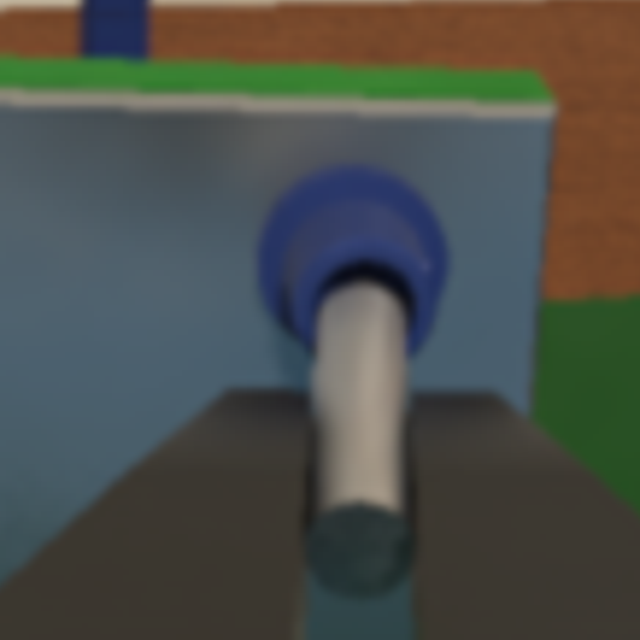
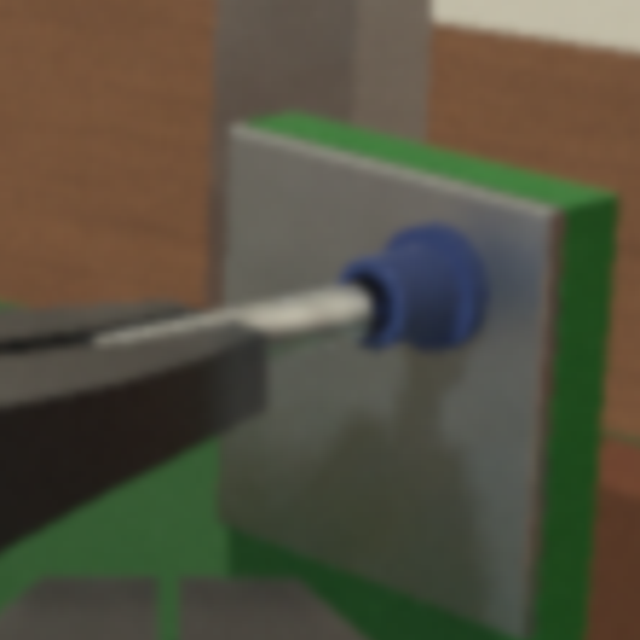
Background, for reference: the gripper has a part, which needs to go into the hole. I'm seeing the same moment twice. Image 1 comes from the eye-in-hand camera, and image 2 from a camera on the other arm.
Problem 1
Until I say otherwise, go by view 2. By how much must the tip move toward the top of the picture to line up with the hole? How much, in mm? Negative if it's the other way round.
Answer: 0.3

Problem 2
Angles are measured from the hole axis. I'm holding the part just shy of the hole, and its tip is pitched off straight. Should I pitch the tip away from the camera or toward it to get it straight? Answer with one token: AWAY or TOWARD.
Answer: AWAY

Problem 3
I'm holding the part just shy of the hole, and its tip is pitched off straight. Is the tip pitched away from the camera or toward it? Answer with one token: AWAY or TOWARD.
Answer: TOWARD

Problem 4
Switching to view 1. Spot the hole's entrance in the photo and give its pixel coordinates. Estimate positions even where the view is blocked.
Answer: (365, 309)

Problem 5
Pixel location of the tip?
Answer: (361, 326)

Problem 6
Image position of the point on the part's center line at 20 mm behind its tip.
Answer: (360, 438)

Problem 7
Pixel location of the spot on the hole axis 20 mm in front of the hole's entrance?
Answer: (394, 417)

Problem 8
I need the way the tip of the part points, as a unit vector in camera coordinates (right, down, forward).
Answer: [0.02, -0.32, 0.95]

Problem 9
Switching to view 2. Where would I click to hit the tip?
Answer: (352, 312)

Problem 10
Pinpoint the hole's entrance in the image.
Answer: (367, 304)

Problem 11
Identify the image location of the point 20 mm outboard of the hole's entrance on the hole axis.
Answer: (239, 338)

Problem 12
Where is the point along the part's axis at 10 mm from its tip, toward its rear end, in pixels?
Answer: (283, 327)

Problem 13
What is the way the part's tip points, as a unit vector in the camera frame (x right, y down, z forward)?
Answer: [0.79, -0.18, 0.59]

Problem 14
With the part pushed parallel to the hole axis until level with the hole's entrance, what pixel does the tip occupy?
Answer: (364, 308)

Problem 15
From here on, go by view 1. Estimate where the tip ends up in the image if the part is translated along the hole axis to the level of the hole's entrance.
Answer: (358, 316)
